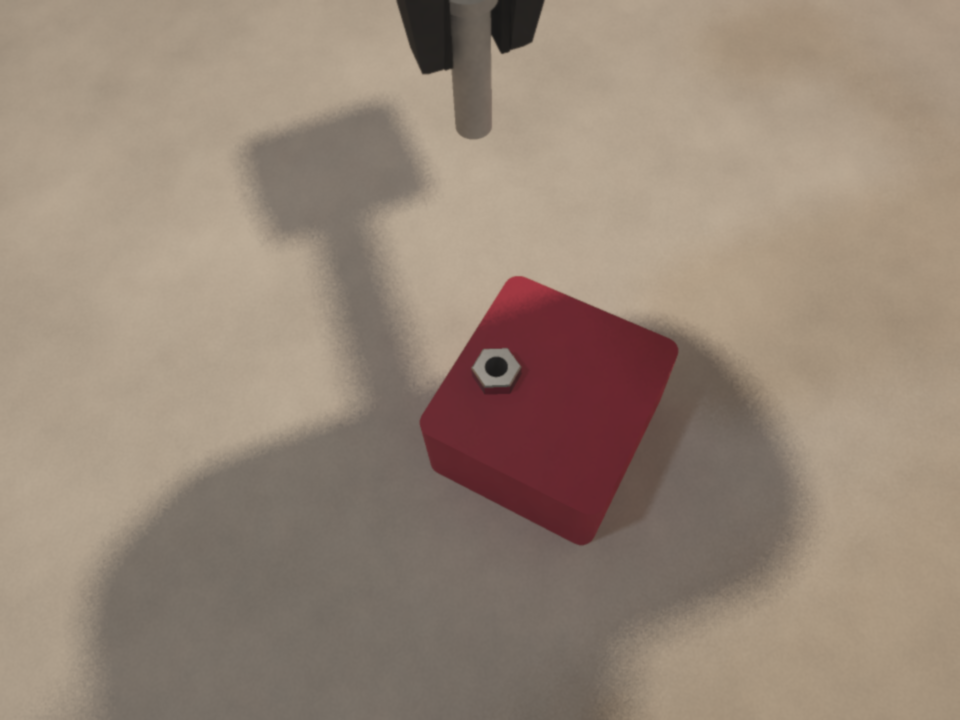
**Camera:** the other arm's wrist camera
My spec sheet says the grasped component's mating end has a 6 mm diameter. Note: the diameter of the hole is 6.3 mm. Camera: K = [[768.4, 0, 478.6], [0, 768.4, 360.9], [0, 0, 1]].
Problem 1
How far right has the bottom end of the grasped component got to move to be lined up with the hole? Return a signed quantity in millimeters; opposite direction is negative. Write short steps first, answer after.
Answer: Lower end at (473, 125), hole at (496, 366)
Gap along the axis ≈ 88.2 mm
Pushed straight in, it lands at (489, 373)
Its miss has a component of 6.8 px left
Scale that way ≈ 3.78 px/mm
Offset = 6.8 / 3.78 = 1.8 mm
So: 1.8

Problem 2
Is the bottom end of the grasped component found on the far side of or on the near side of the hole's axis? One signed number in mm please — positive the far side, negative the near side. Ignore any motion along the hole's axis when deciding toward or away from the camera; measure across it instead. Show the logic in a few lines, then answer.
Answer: Lower end at (473, 125), hole at (496, 366)
Gap along the axis ≈ 88.2 mm
Pushed straight in, it lands at (489, 373)
Its miss has a component of 6.8 px to the near side
Scale that way ≈ 3.35 px/mm
Offset = 6.8 / 3.35 = 2.0 mm
So: -2.0

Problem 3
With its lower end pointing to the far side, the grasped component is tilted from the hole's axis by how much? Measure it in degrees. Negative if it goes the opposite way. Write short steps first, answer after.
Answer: Lower end at (473, 125)
20 mm back along its center line: (469, 20)
If it were straight, that would be at (466, 19)
The difference has a component of 0.5 px to the near side
At about 4.79 px/mm, that's 0.5 / 4.79 = 0.1 mm
Its tail end leans asin(0.1 / 20) = 0° that way
So: 0

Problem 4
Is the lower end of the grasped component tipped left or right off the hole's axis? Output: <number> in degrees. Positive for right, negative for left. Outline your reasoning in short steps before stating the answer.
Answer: Lower end at (473, 125)
20 mm back along its center line: (469, 20)
If it were straight, that would be at (466, 19)
The difference has a component of 2.4 px right
At about 7.15 px/mm, that's 2.4 / 7.15 = 0.3 mm
Its tail end leans asin(0.3 / 20) = 1° that way, so its lower end points left
So: -1
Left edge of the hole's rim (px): (484, 367)
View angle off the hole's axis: 28 degrees
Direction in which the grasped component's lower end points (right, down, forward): [0.03, 0.47, 0.88]
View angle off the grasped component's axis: 45 degrees
